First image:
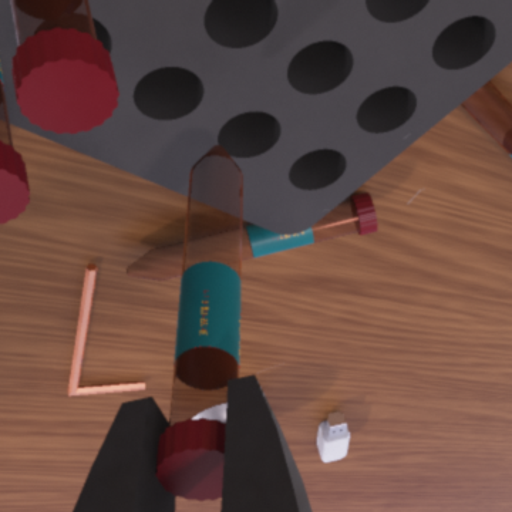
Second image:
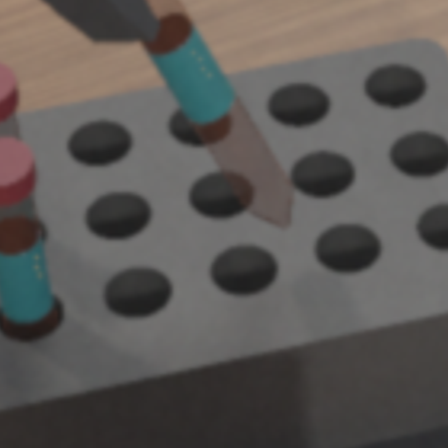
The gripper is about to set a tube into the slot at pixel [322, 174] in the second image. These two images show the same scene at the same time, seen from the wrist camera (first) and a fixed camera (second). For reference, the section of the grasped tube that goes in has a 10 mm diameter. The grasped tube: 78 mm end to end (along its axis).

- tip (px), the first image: (217, 150)
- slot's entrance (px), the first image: (320, 68)
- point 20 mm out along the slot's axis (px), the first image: (347, 143)
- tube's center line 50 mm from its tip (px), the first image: (208, 332)
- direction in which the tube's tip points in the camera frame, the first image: [-0.06, -0.76, 0.65]
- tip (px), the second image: (285, 223)
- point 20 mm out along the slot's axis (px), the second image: (319, 106)
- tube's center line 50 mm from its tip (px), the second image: (184, 62)
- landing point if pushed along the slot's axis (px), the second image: (287, 258)
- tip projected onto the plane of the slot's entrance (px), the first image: (206, 110)
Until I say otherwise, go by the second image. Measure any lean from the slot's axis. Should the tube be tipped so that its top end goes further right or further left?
right
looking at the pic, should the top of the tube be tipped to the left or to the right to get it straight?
right
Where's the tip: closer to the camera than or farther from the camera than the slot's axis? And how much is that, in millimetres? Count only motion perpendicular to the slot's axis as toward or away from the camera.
closer, 22.9 mm
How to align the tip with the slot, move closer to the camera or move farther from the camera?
farther
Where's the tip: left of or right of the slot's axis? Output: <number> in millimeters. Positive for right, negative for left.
-8.1
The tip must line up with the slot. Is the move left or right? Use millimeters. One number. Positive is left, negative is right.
-8.1
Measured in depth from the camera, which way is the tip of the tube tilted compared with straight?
Away from the camera
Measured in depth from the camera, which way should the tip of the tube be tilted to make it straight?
Toward the camera
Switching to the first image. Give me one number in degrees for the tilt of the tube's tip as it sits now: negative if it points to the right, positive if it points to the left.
-9°
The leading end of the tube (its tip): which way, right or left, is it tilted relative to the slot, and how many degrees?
Right, 9°
